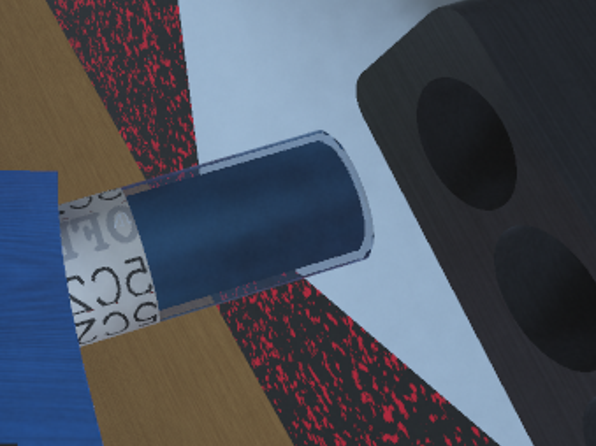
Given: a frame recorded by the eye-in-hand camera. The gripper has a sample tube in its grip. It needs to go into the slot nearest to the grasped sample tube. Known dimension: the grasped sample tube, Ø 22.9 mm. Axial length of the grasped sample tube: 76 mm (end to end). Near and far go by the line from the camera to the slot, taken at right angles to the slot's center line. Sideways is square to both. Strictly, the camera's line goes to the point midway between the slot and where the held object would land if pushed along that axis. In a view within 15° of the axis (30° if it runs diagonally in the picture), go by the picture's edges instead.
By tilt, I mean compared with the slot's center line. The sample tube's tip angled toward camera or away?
toward
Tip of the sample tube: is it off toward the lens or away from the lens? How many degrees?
Toward the lens, 12.0°
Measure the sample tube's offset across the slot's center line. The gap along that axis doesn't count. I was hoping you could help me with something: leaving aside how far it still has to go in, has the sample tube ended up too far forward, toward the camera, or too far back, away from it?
back
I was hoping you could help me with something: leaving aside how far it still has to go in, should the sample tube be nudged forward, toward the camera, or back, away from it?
forward
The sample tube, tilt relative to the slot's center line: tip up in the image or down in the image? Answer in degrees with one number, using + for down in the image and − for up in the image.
+3.1
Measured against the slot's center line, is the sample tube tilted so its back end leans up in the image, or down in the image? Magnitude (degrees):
Up, 3.1°
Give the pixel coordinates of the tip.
(345, 192)
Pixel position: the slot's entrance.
(463, 143)
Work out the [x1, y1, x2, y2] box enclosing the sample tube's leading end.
[319, 135, 373, 251]
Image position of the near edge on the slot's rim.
(505, 128)
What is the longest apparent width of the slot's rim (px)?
144 px
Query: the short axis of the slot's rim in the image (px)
83 px
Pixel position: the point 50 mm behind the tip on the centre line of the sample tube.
(70, 273)
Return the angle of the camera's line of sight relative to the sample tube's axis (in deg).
72.9°
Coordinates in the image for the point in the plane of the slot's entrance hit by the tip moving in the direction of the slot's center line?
(460, 150)
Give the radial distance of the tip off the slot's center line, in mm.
2 mm
